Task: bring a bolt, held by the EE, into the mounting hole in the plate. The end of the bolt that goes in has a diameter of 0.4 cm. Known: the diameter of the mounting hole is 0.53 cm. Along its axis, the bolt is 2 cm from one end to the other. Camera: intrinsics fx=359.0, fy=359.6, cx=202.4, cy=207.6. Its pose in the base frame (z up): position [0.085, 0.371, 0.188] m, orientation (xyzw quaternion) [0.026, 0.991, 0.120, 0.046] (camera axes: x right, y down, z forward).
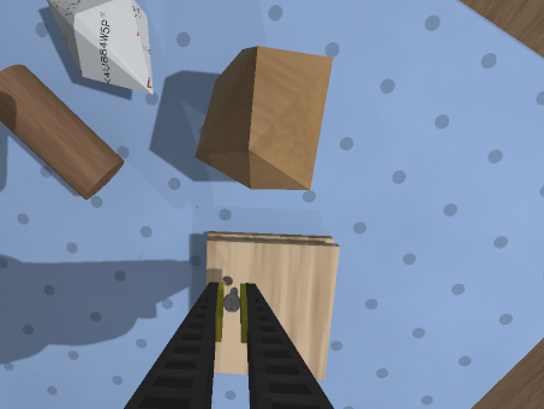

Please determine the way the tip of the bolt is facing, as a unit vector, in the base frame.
[-0.05, 0.19, -0.98]
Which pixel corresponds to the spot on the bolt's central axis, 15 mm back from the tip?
(232,300)
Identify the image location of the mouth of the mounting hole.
(227,281)
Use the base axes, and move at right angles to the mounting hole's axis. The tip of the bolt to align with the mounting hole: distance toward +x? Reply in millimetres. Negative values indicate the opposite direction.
3.7
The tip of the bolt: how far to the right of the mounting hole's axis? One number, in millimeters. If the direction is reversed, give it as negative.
3.8
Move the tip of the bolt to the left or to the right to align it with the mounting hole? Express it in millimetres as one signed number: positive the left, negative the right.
3.8
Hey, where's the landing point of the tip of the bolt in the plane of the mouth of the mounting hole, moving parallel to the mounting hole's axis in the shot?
(234,281)
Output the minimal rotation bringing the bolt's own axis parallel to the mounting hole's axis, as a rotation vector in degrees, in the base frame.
[-11, -3, 0]
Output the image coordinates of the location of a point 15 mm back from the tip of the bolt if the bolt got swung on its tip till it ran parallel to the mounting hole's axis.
(234,306)
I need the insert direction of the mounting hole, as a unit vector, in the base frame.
[0.00, 0.00, -1.00]
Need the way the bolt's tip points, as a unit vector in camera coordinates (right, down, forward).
[0.15, -0.05, 0.99]
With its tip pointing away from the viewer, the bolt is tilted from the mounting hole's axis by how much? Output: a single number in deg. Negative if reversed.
11
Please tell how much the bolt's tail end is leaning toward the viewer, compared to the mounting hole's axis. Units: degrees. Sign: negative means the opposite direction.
11
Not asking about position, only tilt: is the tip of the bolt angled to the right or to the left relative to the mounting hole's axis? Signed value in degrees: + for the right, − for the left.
4
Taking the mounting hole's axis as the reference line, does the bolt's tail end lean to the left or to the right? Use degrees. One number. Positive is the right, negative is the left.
-4
